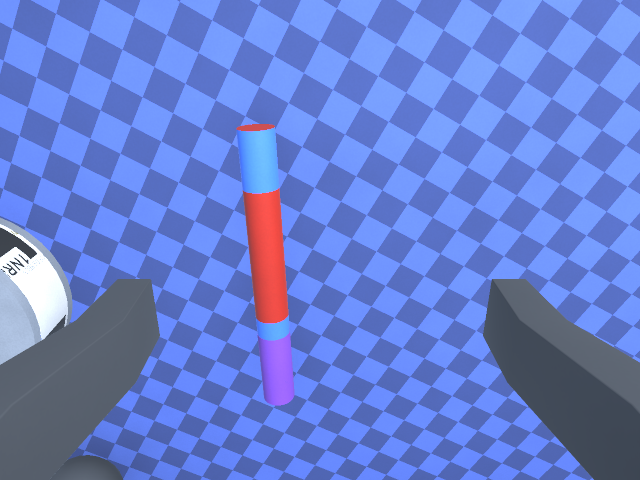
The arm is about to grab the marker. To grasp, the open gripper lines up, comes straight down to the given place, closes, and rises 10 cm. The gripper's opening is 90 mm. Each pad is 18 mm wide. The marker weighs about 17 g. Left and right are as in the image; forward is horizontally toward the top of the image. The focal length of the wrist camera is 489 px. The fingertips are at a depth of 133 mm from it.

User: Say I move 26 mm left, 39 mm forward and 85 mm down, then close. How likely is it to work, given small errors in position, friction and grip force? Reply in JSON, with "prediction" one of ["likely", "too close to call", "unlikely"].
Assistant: {"prediction": "unlikely"}

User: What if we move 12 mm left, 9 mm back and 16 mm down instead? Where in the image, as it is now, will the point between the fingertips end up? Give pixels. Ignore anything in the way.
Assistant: (283, 305)

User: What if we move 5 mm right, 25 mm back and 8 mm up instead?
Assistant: (340, 400)
